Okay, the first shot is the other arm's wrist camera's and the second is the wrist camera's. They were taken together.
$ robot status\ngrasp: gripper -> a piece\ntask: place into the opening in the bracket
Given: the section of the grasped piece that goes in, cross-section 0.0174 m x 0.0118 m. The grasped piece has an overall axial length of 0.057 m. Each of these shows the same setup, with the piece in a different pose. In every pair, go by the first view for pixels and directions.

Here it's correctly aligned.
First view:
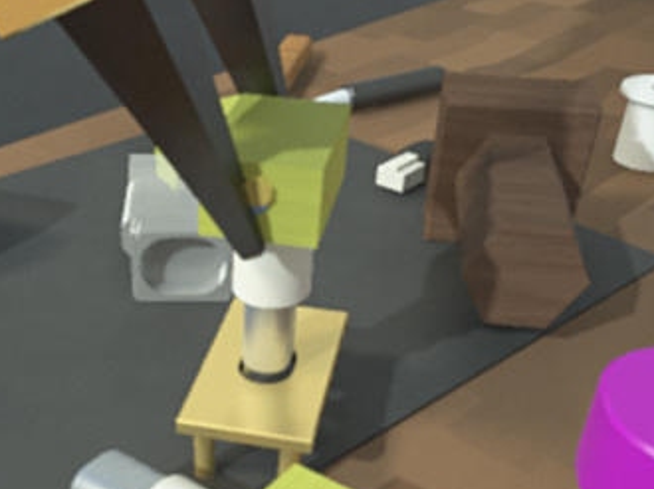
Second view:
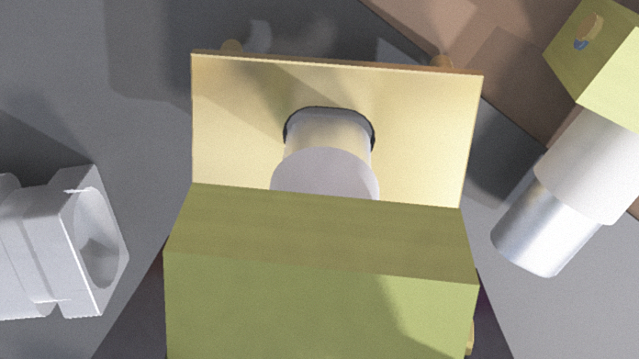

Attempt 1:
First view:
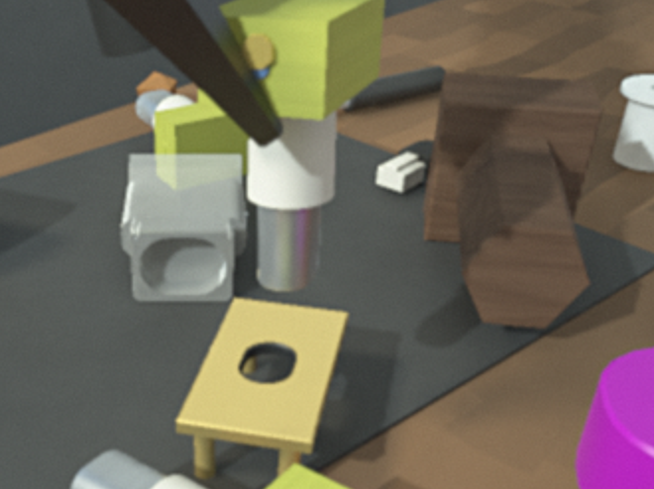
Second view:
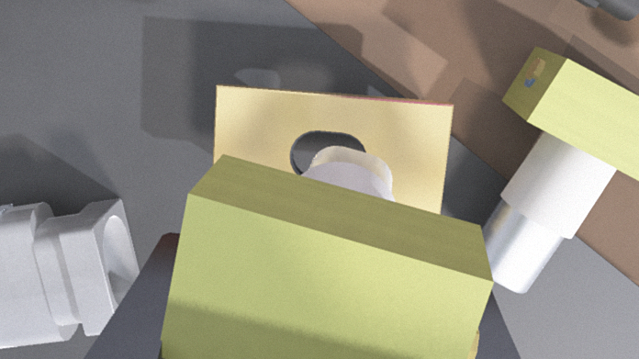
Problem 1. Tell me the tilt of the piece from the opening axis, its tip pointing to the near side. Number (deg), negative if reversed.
+6
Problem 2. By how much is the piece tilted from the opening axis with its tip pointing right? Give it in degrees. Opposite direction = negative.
+2
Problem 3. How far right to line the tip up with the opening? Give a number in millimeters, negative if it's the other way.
-4
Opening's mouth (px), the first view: (268, 362)
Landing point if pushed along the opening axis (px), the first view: (282, 375)
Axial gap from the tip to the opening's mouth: 27 mm

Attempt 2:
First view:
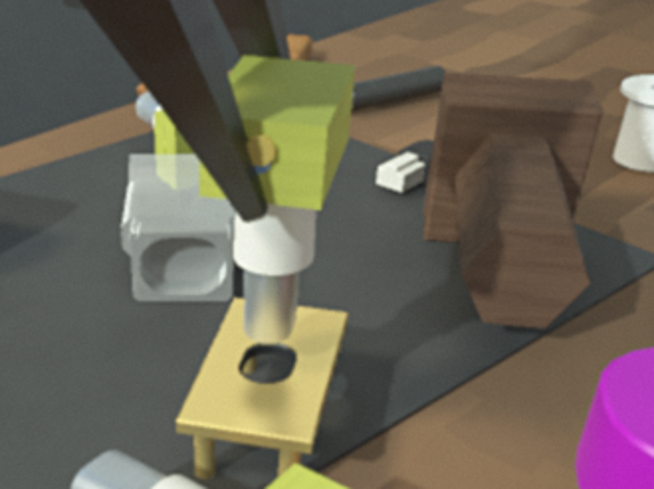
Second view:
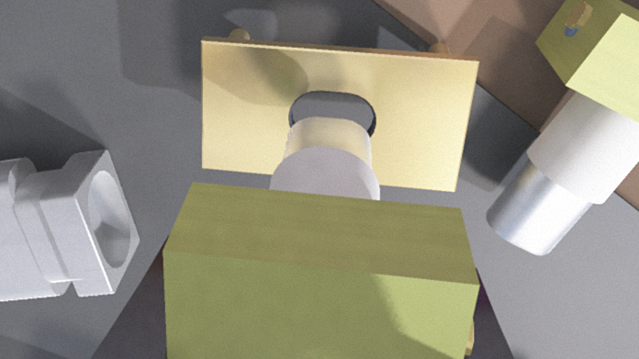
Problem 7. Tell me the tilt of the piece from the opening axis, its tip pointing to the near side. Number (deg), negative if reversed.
0
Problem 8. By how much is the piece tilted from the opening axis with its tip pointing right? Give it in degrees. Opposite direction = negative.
0
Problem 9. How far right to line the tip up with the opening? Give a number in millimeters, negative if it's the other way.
0
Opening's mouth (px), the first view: (268, 362)
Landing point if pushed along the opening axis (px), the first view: (268, 361)
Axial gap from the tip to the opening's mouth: 10 mm
